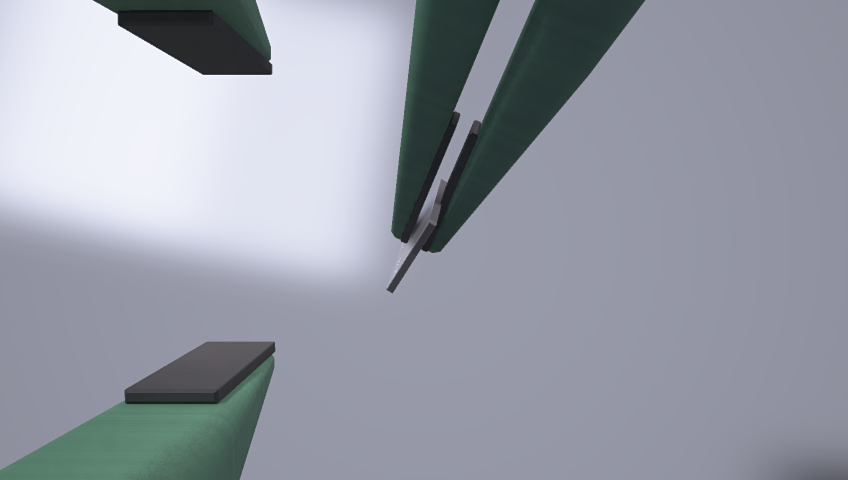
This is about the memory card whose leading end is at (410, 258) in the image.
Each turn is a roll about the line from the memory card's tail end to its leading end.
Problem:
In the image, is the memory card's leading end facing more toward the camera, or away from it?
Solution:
Toward
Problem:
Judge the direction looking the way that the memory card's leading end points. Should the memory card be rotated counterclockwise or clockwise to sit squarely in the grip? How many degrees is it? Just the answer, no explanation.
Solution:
Clockwise, 8.2°
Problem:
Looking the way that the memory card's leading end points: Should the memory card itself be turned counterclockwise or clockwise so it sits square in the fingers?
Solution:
Clockwise
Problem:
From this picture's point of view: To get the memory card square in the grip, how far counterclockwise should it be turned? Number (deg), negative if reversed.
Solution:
8.2
